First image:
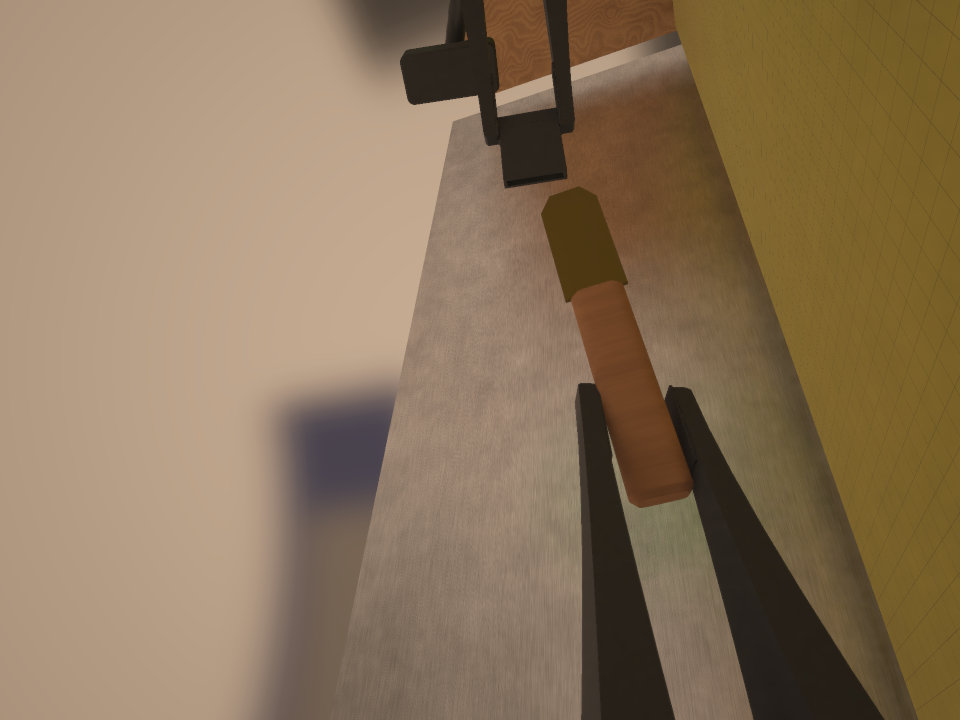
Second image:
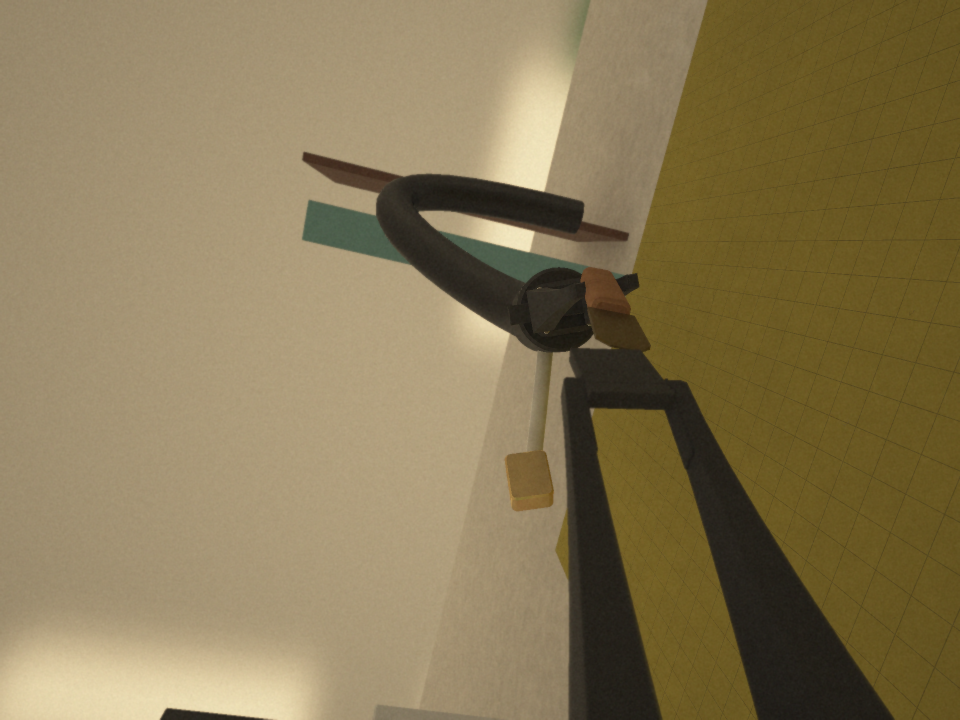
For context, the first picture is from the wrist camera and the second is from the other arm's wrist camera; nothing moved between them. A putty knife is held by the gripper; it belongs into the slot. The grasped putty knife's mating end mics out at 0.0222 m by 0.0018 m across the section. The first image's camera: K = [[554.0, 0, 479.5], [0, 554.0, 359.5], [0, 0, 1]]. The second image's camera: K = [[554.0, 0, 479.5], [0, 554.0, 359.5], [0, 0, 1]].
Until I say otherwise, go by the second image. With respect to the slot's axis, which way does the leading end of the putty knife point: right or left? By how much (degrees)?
Left, 6 deg
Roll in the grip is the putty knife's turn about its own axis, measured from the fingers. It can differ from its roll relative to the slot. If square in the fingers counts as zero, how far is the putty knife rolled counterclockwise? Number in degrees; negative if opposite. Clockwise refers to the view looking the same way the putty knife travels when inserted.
19
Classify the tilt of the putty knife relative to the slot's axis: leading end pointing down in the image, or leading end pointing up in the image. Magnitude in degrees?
0 deg
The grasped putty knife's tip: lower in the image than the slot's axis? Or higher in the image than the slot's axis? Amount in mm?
Lower, 1 mm
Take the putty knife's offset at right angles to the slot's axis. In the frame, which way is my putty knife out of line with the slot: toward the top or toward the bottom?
bottom
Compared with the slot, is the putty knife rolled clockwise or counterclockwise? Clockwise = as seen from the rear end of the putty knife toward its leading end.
Counterclockwise
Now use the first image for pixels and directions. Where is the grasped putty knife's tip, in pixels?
[564, 192]
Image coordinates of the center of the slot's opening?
[535, 179]
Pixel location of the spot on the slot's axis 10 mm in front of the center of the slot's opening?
[537, 197]
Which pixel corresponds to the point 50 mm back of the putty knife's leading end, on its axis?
[596, 291]
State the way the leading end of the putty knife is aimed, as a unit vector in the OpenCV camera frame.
[-0.15, -0.85, 0.51]
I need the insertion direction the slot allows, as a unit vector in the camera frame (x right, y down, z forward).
[-0.04, -0.87, 0.50]
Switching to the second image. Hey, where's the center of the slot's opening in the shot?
[604, 355]
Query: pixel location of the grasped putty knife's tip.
[625, 348]
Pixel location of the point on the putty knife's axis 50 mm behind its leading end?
[610, 313]
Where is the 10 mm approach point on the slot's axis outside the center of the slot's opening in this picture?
[599, 346]
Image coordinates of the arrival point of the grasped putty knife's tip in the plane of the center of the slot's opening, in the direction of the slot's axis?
[632, 358]
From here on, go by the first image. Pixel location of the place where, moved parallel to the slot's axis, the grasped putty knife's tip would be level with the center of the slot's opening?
[561, 173]
